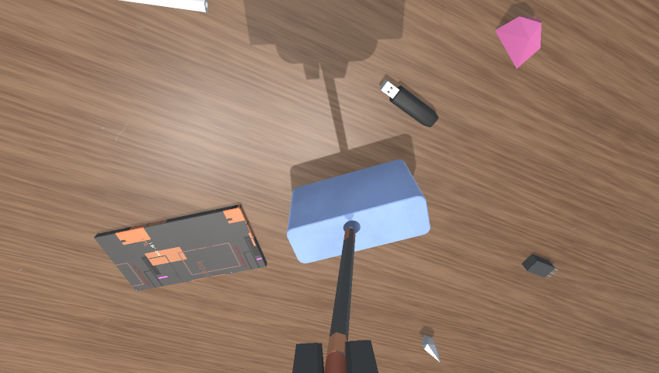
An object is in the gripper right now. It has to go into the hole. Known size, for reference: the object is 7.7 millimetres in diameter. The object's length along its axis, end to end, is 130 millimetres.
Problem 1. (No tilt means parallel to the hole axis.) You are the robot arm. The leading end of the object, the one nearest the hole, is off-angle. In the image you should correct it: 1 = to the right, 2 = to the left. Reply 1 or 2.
2
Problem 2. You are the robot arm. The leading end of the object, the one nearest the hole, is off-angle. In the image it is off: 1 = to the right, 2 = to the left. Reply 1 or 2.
1
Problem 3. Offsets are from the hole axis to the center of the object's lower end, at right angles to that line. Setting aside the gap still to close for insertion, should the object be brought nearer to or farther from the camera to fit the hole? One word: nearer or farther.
farther
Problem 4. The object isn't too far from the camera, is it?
No, it isn't.
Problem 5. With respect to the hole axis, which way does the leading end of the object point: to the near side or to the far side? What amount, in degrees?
far side, 14°
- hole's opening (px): (351, 227)
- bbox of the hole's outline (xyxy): [343, 220, 360, 234]
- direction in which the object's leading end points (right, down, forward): [0.11, -0.30, 0.95]
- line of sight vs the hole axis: 38°
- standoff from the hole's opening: 3.6 mm
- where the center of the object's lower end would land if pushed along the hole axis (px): (350, 223)
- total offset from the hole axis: 4.0 mm
